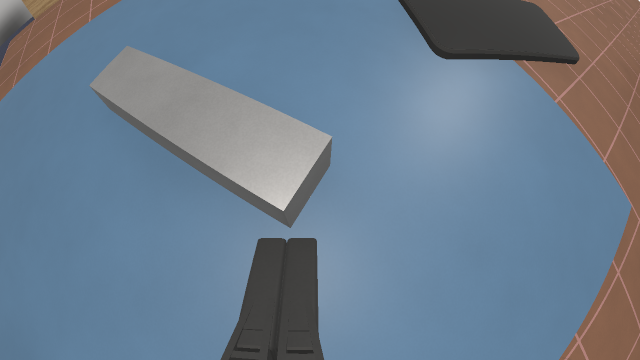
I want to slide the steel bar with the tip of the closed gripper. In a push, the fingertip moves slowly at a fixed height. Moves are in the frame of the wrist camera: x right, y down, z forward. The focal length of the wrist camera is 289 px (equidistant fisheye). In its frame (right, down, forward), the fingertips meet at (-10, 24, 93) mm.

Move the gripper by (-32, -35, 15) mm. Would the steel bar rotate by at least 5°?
Yes
